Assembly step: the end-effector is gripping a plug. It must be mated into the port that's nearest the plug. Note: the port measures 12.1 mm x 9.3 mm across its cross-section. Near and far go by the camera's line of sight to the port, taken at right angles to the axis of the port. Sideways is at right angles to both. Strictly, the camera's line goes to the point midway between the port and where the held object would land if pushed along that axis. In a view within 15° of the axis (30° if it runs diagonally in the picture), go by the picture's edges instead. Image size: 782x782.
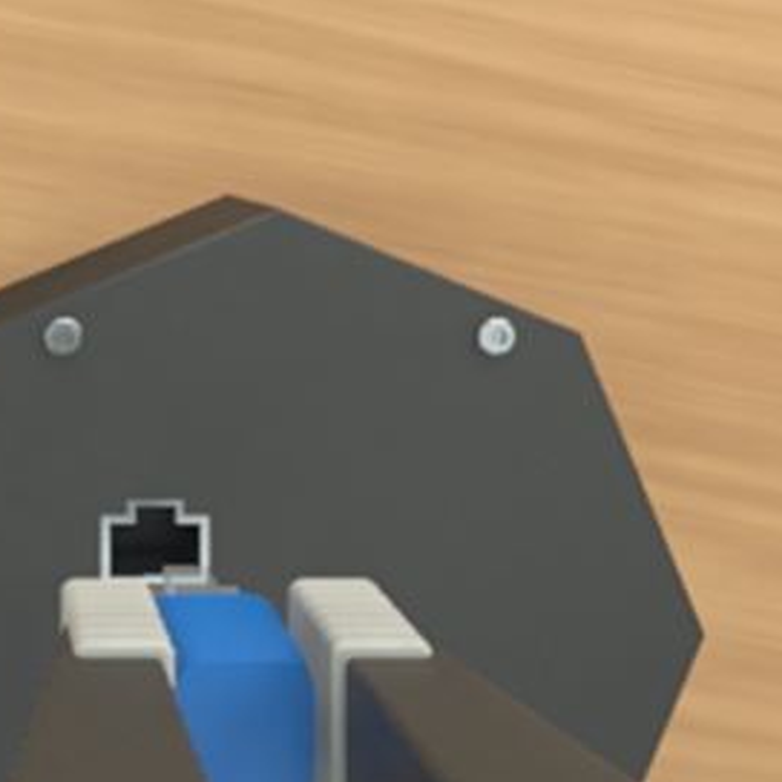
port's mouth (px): [155, 550]
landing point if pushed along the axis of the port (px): [154, 549]
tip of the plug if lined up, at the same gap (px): [186, 615]
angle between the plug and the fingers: 1°
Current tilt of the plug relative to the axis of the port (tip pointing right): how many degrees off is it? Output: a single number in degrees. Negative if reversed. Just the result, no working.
0
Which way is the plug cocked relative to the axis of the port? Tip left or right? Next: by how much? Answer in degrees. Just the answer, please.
0°
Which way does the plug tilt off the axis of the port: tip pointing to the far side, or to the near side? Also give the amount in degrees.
0°
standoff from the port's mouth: 2.59 cm
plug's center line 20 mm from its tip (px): [217, 680]
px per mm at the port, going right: 7.7
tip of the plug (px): [184, 614]
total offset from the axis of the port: 0.01 cm
